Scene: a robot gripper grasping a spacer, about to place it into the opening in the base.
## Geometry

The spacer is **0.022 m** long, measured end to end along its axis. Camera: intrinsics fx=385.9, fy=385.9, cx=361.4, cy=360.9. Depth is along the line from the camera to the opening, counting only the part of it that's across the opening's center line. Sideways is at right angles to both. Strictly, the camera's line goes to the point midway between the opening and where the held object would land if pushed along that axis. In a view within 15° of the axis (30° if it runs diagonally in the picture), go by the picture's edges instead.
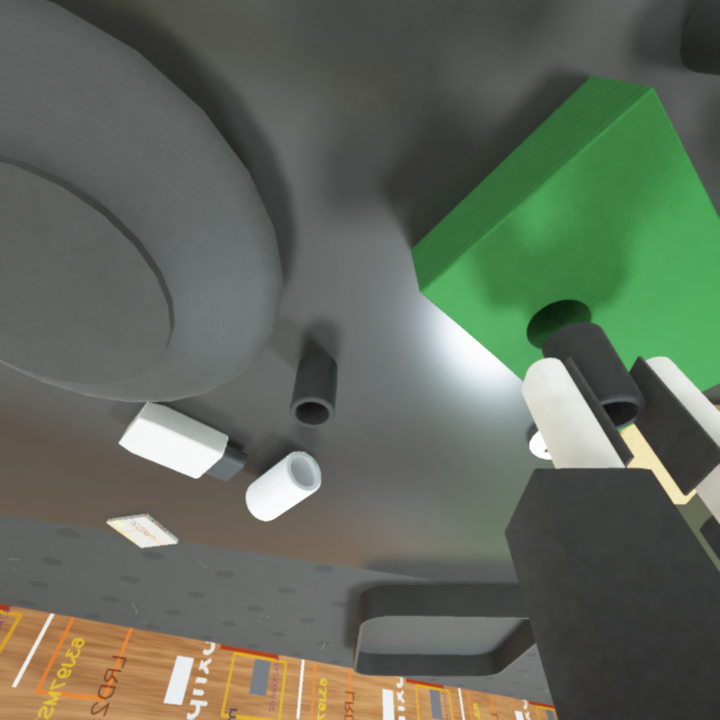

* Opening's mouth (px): [558, 326]
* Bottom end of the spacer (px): [572, 343]
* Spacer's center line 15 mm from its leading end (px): [596, 390]
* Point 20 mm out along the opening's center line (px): [593, 379]
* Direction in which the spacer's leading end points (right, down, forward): [0.00, -0.75, 0.66]
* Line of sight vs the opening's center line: 43°
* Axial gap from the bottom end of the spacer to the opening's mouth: 4.6 mm
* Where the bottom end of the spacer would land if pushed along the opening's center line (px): [565, 332]
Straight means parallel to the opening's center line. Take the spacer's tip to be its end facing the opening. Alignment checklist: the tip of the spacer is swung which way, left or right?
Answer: right
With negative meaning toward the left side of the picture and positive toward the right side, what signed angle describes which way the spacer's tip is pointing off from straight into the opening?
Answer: +5°
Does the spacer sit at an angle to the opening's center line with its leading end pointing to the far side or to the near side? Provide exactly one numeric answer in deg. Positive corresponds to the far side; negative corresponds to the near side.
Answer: -6
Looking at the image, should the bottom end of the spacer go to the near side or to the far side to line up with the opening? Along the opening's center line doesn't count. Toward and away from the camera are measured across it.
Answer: Near side
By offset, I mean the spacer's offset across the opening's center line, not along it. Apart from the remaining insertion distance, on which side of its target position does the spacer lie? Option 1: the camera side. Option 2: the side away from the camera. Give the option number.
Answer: 2
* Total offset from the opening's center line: 3.3 mm
